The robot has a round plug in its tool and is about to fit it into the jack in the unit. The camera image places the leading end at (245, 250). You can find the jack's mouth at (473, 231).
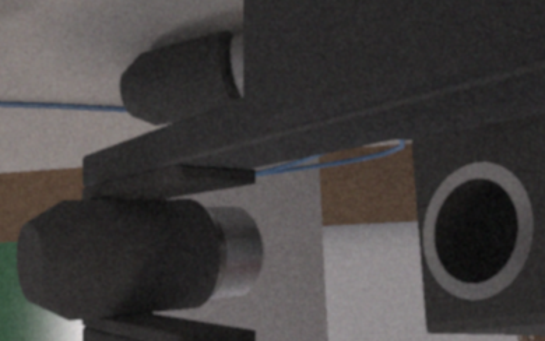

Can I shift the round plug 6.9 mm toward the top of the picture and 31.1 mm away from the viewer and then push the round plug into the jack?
No. That move goes the wrong way. Tilt the round plug's tail end 5° toward the top of the picture and 9° away from the viewer, pivoting on its leading end. Shift the round plug 6.9 mm toward the top of the picture and 31.1 mm toward the viewer. Then slide it straight in.
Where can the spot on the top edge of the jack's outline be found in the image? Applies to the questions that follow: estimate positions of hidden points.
(478, 178)
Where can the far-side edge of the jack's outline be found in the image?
(434, 229)
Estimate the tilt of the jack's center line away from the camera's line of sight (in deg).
45
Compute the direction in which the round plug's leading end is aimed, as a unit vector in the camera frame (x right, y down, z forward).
[0.89, -0.05, 0.46]
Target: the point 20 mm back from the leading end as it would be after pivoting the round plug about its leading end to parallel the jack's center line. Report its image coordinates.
(156, 245)
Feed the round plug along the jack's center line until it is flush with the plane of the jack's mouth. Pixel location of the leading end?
(360, 257)
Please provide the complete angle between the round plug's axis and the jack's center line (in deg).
10
